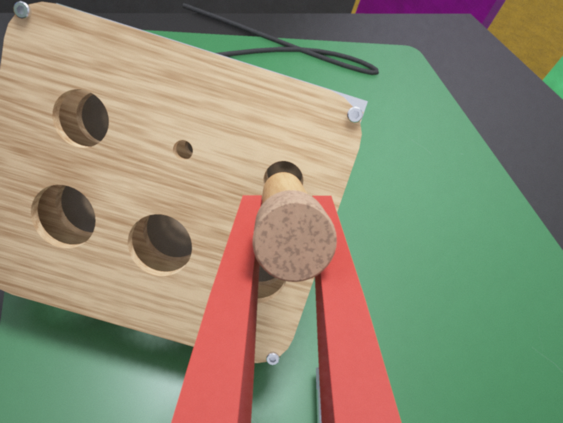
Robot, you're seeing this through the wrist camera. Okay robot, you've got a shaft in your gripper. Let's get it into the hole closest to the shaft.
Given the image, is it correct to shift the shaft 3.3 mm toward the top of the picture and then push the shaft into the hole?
No. Tilt the shaft's rear end 4° to the left and 3° toward the bottom of the picture, pivoting on its tip. Then make that move, and slide it straight in.
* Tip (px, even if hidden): (282, 191)
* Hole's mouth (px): (283, 180)
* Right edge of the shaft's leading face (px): (297, 191)
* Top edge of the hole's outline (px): (283, 160)
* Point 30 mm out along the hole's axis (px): (280, 197)
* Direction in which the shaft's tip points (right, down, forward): [-0.03, -0.20, 0.98]
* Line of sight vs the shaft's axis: 9°
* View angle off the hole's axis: 10°

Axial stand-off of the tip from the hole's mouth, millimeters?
Unclear from nearly end-on: roughly 0 to 16 mm. A look from the side would help.
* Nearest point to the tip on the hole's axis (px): (282, 182)
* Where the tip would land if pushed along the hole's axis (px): (283, 189)
